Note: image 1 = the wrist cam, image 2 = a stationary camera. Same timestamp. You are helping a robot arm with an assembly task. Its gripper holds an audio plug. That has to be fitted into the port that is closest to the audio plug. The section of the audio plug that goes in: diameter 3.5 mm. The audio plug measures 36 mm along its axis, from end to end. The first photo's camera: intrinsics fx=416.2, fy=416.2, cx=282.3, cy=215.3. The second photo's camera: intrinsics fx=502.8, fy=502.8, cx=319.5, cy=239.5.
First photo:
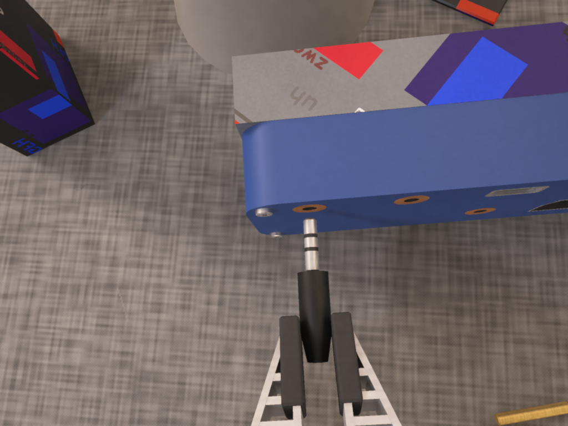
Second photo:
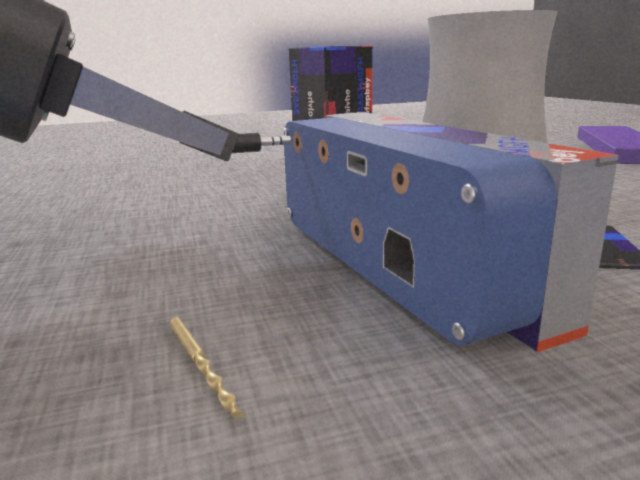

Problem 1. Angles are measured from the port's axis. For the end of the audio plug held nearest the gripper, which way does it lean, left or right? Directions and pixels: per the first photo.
left

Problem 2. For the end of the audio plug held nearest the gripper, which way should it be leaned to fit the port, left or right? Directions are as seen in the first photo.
right

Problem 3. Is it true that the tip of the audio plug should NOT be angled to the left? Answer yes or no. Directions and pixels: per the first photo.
no

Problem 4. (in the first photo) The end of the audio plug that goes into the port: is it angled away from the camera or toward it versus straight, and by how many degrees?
Away from the camera, 2°

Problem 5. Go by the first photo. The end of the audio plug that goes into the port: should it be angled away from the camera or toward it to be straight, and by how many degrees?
Toward the camera, 2°

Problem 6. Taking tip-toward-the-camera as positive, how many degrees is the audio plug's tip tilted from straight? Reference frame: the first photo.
-2 degrees

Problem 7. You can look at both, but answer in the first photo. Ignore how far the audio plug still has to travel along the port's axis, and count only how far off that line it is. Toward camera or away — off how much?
1 mm toward the camera.

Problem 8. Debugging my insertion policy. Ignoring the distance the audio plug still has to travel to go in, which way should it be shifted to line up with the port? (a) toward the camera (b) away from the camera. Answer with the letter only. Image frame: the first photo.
b

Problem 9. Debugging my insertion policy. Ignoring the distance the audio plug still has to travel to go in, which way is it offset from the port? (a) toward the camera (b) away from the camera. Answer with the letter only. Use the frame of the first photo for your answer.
a
